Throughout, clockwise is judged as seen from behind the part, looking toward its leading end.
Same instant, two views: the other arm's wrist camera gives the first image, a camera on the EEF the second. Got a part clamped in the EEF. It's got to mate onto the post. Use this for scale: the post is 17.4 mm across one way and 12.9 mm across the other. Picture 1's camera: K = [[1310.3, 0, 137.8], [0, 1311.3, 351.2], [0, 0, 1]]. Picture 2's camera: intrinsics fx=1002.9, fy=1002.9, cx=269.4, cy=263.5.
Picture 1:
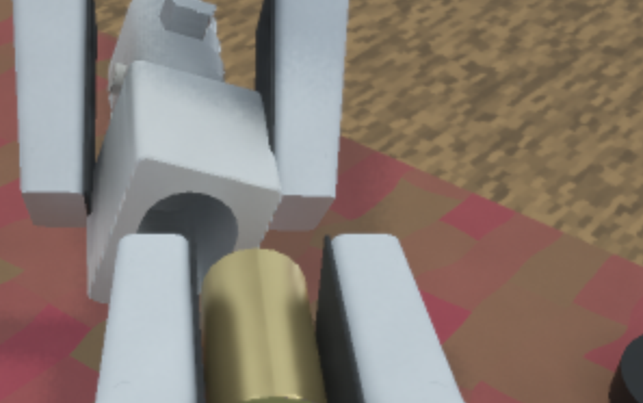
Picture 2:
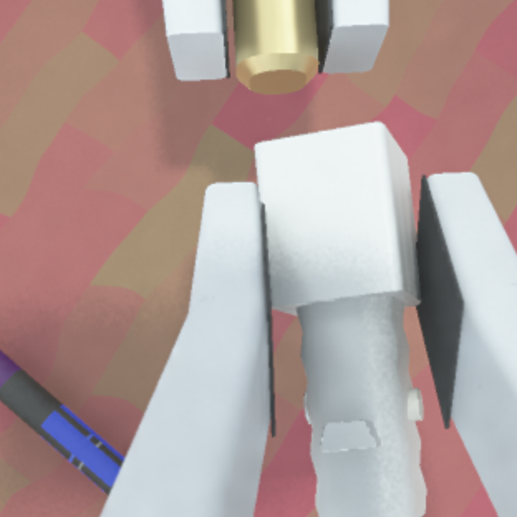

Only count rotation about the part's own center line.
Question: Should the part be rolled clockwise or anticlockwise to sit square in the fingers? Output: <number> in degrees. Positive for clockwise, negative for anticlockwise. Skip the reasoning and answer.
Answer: 17
